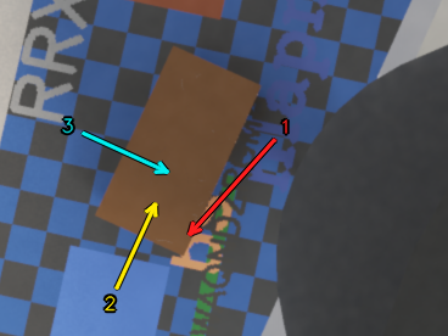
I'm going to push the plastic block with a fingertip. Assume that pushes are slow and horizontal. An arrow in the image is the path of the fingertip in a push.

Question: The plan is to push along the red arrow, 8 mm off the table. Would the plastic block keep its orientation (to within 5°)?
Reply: No.
